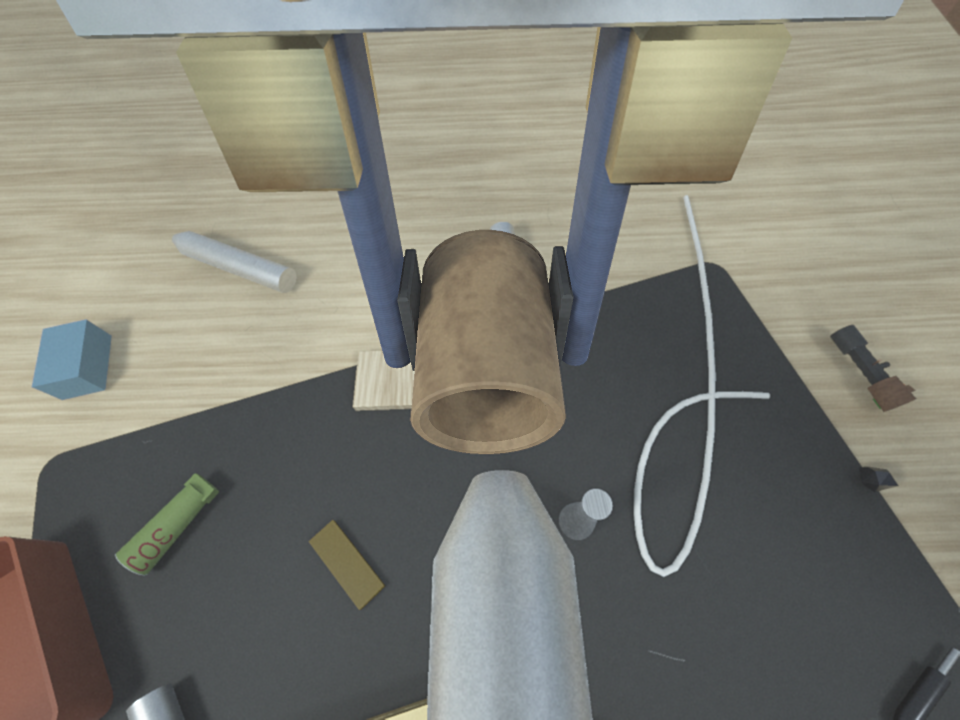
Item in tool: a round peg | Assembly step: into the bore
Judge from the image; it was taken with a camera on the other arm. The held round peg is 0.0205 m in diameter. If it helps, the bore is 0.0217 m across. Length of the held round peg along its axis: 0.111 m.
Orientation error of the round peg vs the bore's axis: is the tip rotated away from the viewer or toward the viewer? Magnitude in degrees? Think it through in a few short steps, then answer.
Tip at (500, 480)
20 mm back along its center line: (505, 621)
If it were straight, that would be at (505, 621)
The difference has a component of 0.0 px away from the viewer
At about 0.75 px/mm, that's 0.0 / 0.75 = 0.0 mm
Its rear end leans asin(0.0 / 20) = 0° that way
Answer: 0°
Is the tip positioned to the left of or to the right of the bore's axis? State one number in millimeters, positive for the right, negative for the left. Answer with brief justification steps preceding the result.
Tip at (500, 480), bore at (488, 424)
Gap along the axis ≈ 11.5 mm
Pushed straight in, it lands at (497, 417)
Its miss has a component of 10.0 px to the right
Scale that way ≈ 5.6 px/mm
Offset = 10.0 / 5.6 = 1.8 mm
Answer: 1.8
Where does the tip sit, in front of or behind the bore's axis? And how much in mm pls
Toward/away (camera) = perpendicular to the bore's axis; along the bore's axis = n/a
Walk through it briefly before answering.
Tip at (500, 480), bore at (488, 424)
Gap along the axis ≈ 11.5 mm
Pushed straight in, it lands at (497, 417)
Its miss has a component of 6.4 px toward the viewer
Scale that way ≈ 2.57 px/mm
Offset = 6.4 / 2.57 = 2.5 mm
Answer: In front, 2.5 mm
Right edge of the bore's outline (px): (548, 422)
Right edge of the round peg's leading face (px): (527, 480)
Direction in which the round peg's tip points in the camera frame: [-0.01, -0.82, 0.57]
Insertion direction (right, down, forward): [-0.01, -0.82, 0.57]
